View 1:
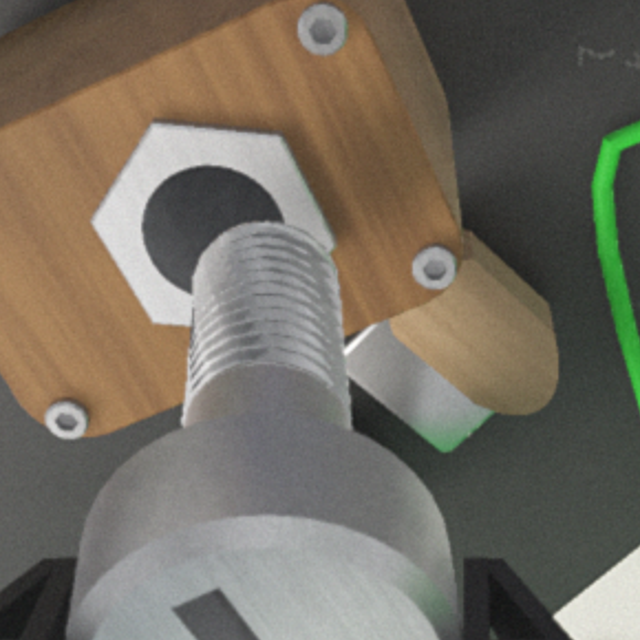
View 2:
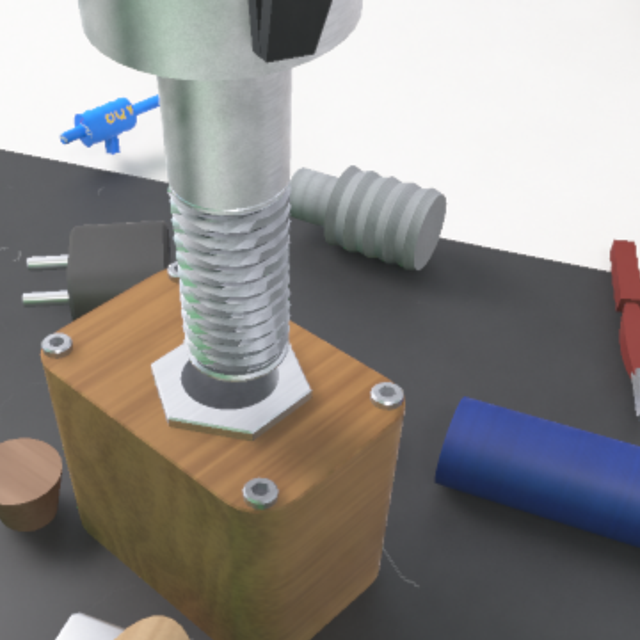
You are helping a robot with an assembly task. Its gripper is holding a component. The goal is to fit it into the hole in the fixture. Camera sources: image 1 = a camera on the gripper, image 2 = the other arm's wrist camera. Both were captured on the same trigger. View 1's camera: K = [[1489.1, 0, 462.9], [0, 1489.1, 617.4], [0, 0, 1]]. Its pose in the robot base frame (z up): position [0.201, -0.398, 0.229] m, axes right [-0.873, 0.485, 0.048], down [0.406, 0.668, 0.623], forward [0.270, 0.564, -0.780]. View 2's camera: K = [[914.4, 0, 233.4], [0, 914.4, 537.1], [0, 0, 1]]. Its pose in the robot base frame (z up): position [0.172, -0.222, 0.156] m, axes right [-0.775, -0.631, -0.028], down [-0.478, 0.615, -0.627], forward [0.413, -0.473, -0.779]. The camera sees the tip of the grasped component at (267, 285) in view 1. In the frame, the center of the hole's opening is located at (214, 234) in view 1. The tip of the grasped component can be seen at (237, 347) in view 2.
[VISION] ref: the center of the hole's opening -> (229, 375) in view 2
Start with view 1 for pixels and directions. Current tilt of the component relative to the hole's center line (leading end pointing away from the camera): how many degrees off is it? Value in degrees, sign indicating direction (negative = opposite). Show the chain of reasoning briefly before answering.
If it were straight, the component would be seen about 26° from end-on
It's seen about 28° from end-on
Its tail end leans 28 - 26 = 2° further from the camera, so its leading end points nearer to the camera
Answer: -2

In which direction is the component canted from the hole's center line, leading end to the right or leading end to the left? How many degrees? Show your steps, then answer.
Leading end at (267, 285)
50 mm back along its center line: (267, 502)
If it were straight, that would be at (242, 491)
The difference has a component of 26.9 px to the right
At about 9.24 px/mm, that's 26.9 / 9.24 = 2.9 mm
Its tail end leans asin(2.9 / 50) = 3° that way, so its leading end points to the left
Answer: Left, 3°
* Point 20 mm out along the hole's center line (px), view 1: (202, 299)
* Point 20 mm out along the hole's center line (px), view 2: (226, 295)
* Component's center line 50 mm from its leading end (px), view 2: (225, 90)
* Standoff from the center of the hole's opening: 13.9 mm
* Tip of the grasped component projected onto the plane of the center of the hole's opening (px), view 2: (239, 402)
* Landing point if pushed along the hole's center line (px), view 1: (272, 241)
